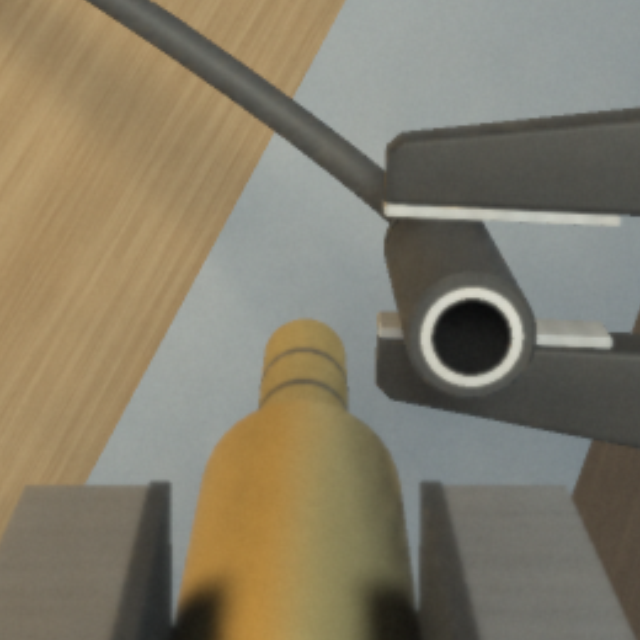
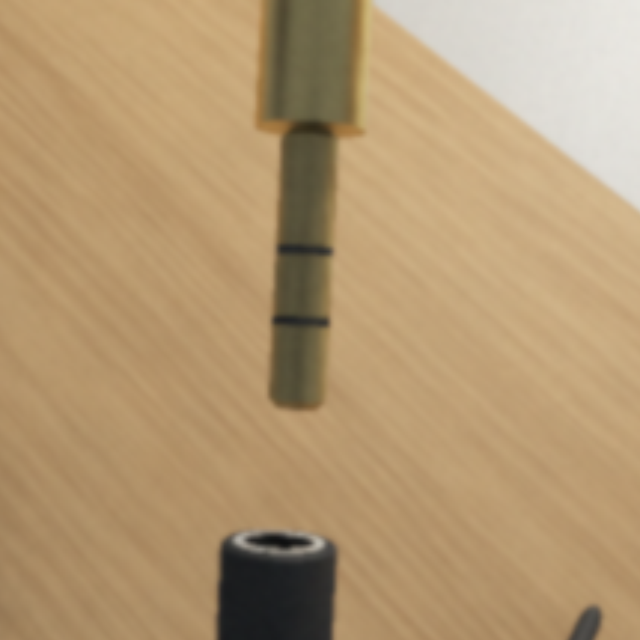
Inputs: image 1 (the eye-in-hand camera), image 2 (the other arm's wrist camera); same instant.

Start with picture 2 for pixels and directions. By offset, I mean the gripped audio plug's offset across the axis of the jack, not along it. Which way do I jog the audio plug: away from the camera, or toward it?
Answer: toward
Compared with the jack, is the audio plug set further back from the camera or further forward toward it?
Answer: Further back
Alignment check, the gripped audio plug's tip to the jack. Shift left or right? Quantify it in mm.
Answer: 1.1 mm left
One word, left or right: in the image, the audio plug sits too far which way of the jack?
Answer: right
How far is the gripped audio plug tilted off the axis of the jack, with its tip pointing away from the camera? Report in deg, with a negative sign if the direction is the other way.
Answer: -1
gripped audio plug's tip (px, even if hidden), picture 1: [304, 354]
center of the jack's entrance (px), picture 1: [471, 337]
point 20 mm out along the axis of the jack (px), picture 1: [501, 412]
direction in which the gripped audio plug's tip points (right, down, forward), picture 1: [0.01, -0.16, 0.99]
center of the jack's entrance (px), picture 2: [279, 541]
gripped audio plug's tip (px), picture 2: [296, 408]
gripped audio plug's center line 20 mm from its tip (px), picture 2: [305, 223]
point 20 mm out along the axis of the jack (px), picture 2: [289, 332]
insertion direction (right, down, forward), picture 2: [-0.05, 1.00, 0.04]
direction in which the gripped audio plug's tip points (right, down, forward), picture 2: [-0.05, 1.00, 0.03]
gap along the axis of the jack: 11.3 mm
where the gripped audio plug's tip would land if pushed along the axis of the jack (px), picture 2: [291, 511]
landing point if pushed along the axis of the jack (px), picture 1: [304, 317]
